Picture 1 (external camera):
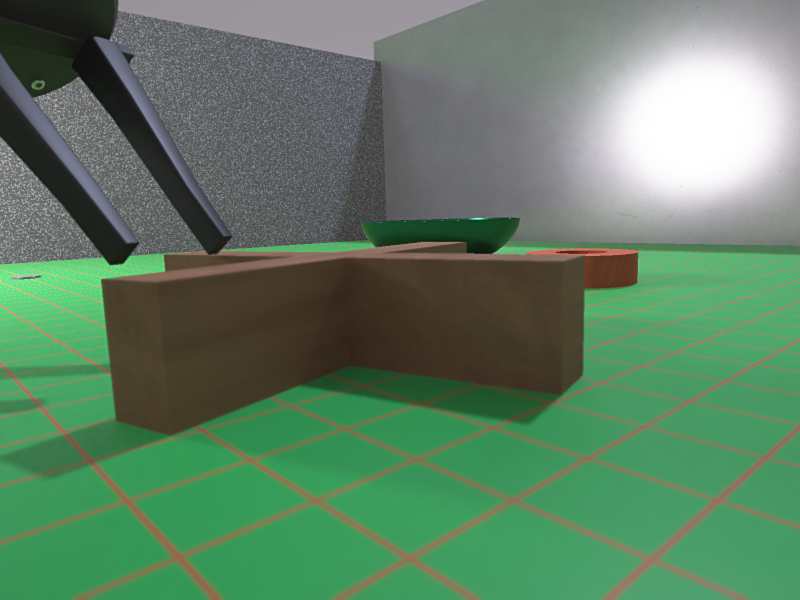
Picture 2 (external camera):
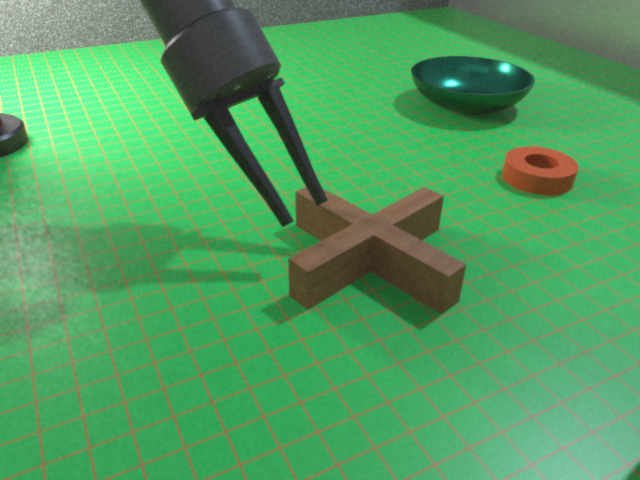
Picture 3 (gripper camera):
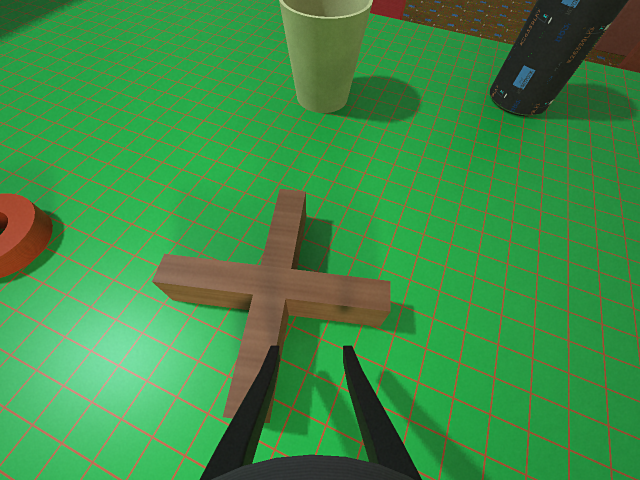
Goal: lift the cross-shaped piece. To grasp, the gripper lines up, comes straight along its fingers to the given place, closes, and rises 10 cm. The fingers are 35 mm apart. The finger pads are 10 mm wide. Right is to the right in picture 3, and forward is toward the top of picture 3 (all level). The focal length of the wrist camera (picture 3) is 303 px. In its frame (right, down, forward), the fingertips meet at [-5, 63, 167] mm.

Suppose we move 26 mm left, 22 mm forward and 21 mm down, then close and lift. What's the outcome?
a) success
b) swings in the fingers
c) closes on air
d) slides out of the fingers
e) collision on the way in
a

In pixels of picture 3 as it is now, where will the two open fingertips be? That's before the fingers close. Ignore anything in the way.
[244, 324] and [298, 323]

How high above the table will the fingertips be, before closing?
17 mm
